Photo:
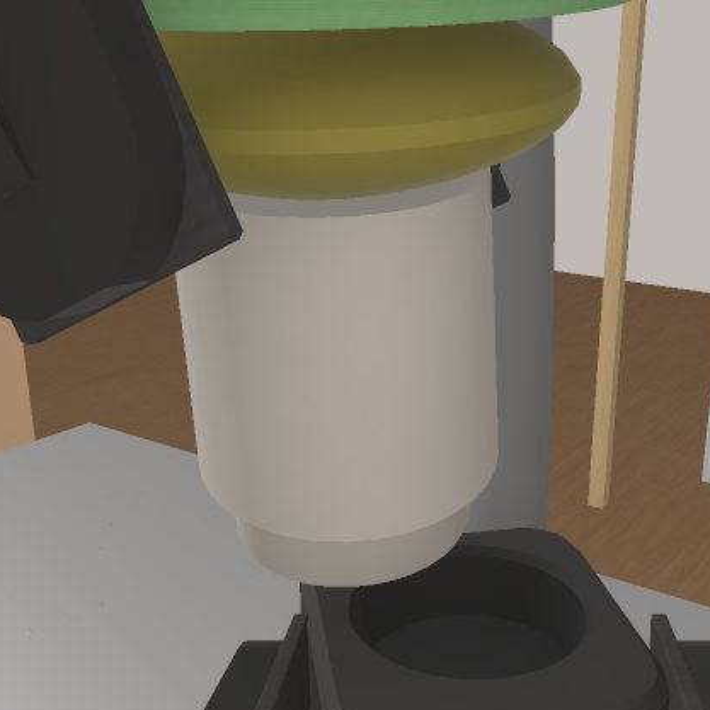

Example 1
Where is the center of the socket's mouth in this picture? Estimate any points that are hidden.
(472, 604)
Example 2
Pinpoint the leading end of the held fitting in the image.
(355, 521)
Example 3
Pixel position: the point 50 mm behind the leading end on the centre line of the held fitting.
(322, 71)
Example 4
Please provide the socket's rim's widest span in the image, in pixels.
230 px
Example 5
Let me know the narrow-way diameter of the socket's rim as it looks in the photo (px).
124 px
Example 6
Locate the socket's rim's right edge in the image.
(585, 604)
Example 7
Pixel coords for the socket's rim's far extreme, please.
(467, 548)
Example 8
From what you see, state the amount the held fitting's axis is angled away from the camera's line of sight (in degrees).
57.3°
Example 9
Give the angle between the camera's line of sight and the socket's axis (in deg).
58.0°
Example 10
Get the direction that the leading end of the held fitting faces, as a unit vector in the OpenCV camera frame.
[0.01, 0.89, 0.45]
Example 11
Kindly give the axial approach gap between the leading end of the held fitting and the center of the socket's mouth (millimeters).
10 mm
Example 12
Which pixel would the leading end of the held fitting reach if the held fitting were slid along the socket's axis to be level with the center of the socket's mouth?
(356, 598)
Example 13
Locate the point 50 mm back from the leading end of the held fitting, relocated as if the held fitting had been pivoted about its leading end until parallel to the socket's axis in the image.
(349, 66)
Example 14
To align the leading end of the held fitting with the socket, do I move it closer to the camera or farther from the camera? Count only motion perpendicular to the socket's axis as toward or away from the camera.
closer
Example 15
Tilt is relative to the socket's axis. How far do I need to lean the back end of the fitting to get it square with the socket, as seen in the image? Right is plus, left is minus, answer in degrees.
2.6°
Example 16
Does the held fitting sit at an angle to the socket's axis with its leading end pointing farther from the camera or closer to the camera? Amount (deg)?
farther, 5.6°
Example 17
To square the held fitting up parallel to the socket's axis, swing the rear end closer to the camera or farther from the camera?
farther
